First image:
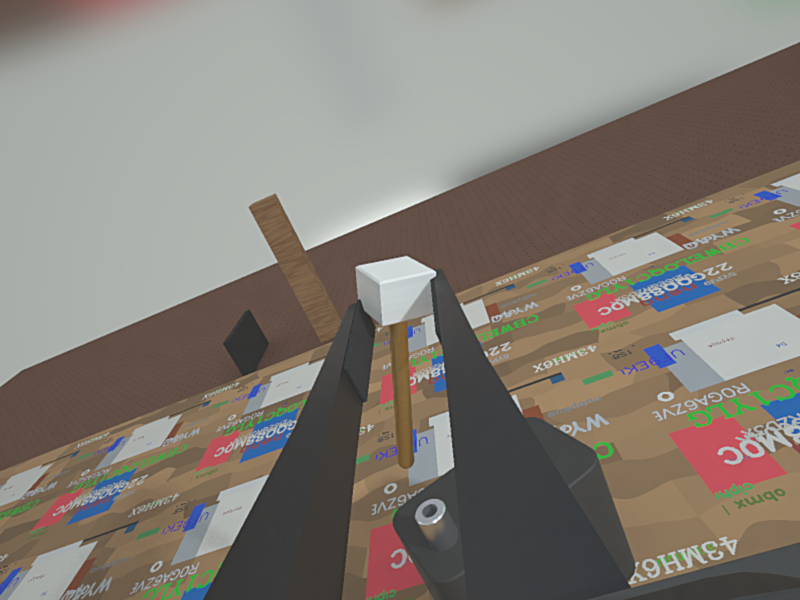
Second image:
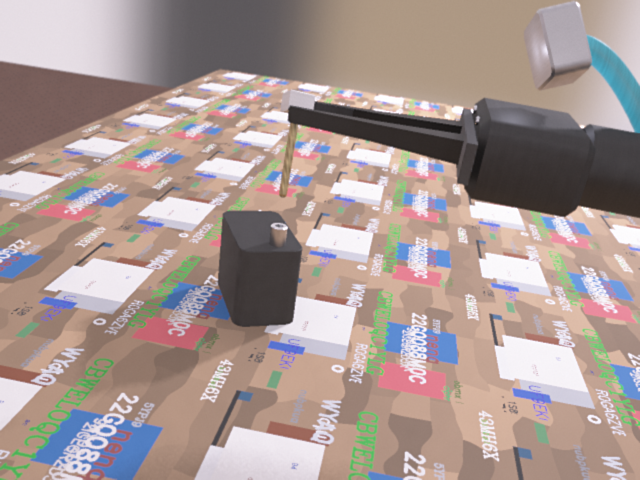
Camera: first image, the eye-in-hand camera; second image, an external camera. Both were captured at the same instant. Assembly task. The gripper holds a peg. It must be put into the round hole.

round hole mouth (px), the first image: [429, 510]
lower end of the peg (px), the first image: [406, 466]
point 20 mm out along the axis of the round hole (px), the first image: [405, 464]
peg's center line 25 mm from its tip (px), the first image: [402, 397]
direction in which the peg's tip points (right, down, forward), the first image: [0.05, 0.93, 0.37]
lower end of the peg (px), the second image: [282, 197]
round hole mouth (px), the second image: [279, 225]
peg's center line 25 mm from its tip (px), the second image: [288, 157]
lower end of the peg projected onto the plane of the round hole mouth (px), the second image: [279, 225]
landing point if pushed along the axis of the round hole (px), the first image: [429, 510]
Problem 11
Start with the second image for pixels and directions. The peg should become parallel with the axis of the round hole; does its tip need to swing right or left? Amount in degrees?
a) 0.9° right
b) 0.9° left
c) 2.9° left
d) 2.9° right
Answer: d
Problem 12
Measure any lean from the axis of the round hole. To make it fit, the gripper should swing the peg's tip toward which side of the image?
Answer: Right
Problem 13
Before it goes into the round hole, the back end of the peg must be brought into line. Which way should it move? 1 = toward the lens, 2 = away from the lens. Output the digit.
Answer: 1
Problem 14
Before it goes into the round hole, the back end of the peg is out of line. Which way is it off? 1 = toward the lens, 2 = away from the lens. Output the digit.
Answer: 2
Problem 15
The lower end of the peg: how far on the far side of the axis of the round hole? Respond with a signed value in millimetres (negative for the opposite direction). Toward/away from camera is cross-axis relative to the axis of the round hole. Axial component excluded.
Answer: -0.1
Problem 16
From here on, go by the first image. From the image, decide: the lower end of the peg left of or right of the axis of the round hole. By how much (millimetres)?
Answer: 0.1 mm left
